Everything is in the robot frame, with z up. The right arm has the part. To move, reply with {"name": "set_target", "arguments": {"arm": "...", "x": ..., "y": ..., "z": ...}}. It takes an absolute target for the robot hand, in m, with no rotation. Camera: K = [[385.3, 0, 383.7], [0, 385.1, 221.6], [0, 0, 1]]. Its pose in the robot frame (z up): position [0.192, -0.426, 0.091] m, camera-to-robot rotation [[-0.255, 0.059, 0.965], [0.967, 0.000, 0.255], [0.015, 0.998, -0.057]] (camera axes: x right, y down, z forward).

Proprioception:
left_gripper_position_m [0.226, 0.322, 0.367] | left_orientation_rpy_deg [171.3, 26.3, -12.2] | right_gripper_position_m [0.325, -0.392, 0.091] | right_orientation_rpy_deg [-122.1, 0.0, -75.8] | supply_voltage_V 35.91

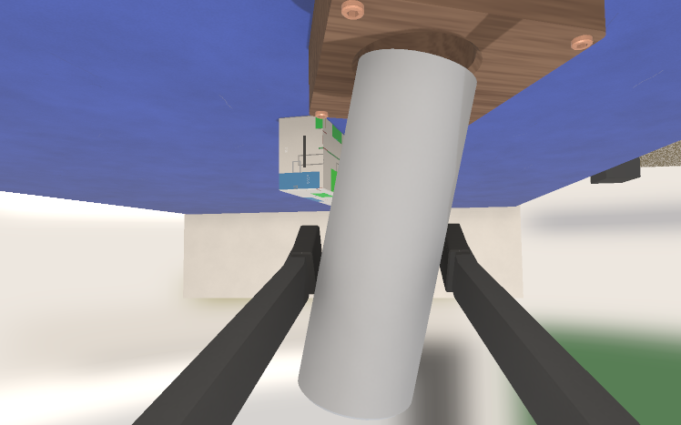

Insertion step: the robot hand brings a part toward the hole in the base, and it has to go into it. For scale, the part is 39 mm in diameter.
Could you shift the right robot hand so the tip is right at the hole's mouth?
{"name": "set_target", "arguments": {"arm": "right", "x": 0.329, "y": -0.391, "z": 0.086}}
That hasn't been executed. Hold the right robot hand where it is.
{"name": "set_target", "arguments": {"arm": "right", "x": 0.325, "y": -0.392, "z": 0.091}}
